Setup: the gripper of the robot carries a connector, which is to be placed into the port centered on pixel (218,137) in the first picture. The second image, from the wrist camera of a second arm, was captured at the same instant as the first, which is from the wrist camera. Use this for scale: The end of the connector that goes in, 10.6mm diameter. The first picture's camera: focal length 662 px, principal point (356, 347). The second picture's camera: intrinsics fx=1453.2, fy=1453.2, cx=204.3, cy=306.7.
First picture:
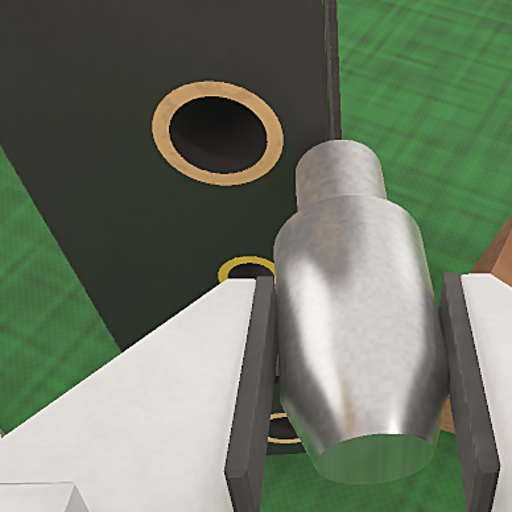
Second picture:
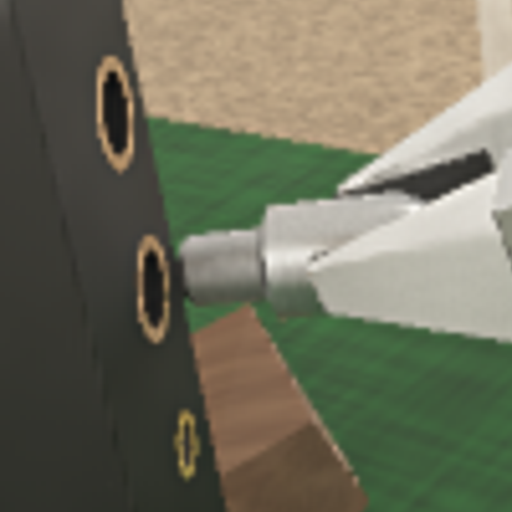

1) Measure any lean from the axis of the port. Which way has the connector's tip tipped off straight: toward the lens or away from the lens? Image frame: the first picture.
Away from the lens, by 2°.
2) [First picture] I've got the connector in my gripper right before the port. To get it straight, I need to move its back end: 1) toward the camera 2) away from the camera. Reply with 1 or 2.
2
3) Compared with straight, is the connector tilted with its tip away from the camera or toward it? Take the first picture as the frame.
It's tilted with its tip away from the camera.
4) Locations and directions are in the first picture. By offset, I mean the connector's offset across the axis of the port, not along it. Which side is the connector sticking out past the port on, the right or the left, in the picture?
right
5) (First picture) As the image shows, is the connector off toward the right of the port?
Yes
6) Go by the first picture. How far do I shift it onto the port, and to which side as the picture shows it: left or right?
14.2 mm to the left
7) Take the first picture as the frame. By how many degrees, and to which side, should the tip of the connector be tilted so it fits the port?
3° to the right
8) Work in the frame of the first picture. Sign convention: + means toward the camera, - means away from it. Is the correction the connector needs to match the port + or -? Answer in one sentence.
The correction is +.
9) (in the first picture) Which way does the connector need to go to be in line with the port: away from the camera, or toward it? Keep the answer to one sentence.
It needs to go toward the camera.
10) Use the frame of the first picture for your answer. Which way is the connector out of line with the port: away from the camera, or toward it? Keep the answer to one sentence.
It is out of line away from the camera.
